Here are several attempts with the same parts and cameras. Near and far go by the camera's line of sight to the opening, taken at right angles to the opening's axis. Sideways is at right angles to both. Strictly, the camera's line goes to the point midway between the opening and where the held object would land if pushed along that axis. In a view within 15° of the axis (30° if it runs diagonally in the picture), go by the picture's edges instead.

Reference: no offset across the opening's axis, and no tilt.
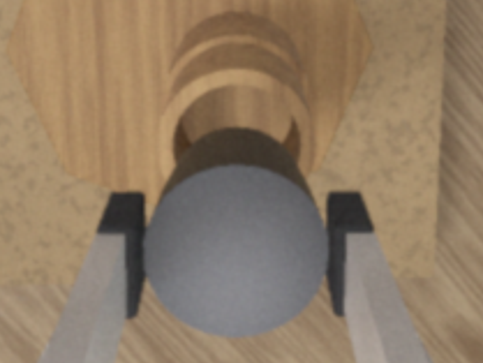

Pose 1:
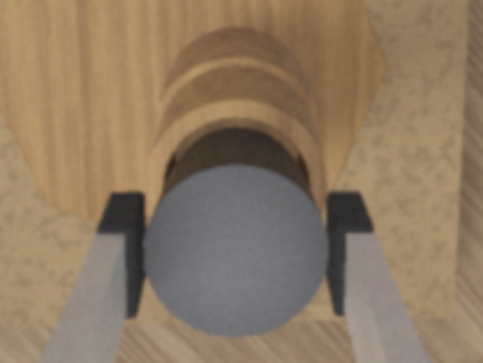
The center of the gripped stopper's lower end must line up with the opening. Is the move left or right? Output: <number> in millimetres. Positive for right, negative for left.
0.0
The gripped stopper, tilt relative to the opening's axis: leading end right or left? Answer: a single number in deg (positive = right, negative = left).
0
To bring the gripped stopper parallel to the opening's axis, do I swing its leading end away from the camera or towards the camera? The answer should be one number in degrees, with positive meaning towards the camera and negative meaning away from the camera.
0
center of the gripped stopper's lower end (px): (236, 189)
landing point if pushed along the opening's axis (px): (236, 188)
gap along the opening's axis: 0.1 mm

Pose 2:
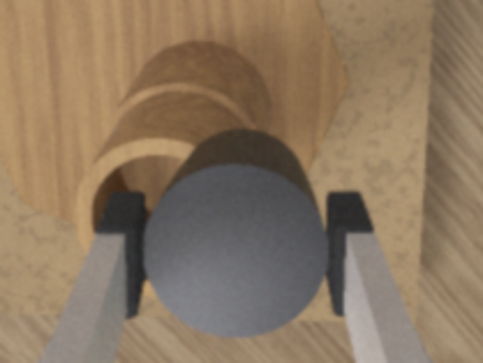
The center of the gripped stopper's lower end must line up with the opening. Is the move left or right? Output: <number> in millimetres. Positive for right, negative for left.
-15.5
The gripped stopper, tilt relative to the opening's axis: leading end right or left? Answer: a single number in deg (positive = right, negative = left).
-1
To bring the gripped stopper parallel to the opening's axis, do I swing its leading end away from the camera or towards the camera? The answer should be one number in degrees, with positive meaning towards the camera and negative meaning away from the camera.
5
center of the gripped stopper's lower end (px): (242, 191)
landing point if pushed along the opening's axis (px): (244, 182)
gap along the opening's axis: 4.1 mm

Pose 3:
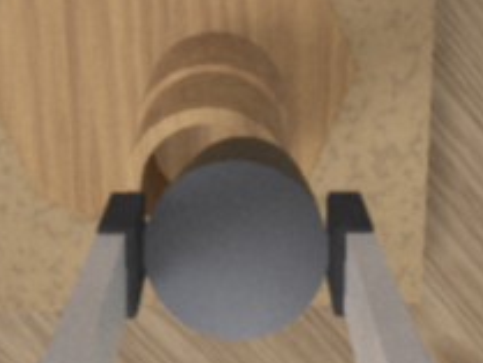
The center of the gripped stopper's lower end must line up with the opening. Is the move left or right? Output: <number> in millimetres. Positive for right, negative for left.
-7.9
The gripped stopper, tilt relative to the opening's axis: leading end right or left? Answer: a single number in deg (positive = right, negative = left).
3
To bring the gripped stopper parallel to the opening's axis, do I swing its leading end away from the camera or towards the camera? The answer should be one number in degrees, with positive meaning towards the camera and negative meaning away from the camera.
6
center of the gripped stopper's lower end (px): (243, 199)
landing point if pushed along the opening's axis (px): (242, 171)
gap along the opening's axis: 16.0 mm

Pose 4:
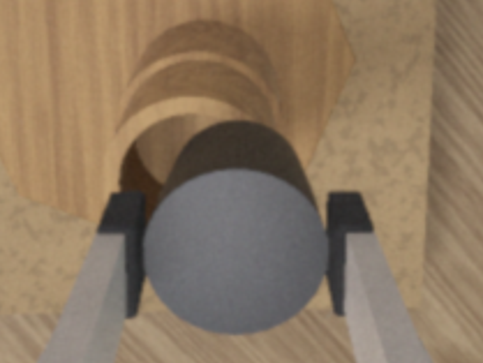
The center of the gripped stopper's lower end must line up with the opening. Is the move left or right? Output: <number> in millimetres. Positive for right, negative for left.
-9.9
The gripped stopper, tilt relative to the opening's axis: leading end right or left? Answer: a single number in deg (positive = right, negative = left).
0
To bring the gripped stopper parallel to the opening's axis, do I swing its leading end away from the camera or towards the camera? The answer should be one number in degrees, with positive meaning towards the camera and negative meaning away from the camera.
-3
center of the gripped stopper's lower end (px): (238, 180)
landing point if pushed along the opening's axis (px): (238, 175)
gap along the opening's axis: 2.8 mm

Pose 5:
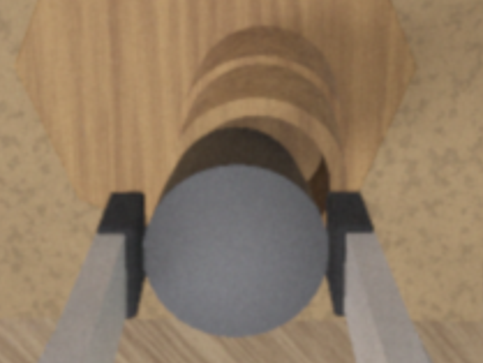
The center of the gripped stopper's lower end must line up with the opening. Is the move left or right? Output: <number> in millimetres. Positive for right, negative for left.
4.3
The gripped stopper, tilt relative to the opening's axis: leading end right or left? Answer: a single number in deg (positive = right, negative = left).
-3
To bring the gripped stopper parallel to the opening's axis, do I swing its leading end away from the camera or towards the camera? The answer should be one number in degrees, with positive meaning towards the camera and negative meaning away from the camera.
0
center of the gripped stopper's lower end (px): (236, 189)
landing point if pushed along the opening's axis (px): (237, 186)
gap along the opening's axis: 1.7 mm

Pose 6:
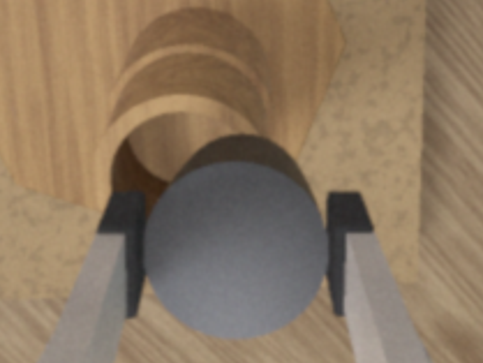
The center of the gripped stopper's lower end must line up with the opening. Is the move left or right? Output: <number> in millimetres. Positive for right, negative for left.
-13.0
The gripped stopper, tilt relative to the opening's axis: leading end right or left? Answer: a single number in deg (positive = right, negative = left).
3
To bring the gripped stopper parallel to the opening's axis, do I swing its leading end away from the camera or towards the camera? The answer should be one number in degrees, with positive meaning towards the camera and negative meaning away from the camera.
8
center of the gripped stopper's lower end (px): (242, 196)
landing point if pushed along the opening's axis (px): (242, 186)
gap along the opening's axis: 4.9 mm

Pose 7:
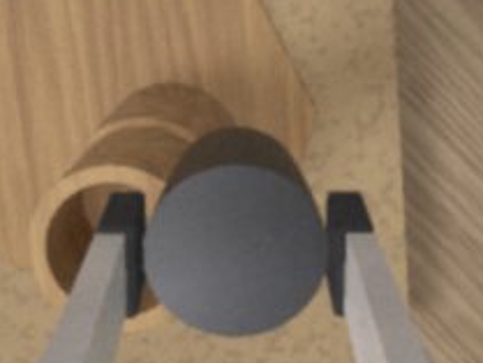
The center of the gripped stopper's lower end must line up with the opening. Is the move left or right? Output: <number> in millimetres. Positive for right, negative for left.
-18.6
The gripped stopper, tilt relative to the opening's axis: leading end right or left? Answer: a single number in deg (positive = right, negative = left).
-6
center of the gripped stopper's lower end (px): (236, 189)
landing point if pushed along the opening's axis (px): (237, 186)
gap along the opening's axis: 1.6 mm
